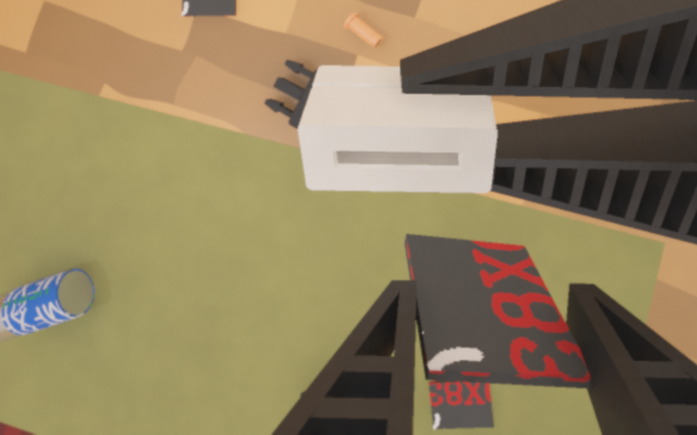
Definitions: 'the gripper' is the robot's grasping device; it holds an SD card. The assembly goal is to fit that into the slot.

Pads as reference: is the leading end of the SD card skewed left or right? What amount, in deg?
Left, 7 degrees
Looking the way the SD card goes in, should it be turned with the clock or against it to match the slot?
Against it
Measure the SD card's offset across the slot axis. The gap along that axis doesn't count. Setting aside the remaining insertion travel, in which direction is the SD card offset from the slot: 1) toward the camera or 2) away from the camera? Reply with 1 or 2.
2
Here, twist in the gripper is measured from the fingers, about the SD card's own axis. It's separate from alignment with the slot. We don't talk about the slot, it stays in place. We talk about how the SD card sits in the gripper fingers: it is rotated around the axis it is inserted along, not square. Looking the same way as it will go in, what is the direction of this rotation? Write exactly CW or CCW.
CW
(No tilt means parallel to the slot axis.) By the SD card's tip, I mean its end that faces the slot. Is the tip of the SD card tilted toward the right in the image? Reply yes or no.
no
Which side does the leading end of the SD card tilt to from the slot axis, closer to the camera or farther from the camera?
Farther
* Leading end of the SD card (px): (465, 243)
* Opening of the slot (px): (398, 160)
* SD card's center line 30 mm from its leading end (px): (508, 367)
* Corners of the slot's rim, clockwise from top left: (335, 152), (459, 155), (459, 167), (337, 165)
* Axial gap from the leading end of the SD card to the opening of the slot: 13.2 mm
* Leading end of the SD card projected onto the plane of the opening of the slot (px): (461, 194)
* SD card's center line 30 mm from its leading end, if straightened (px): (477, 409)
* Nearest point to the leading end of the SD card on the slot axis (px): (394, 208)
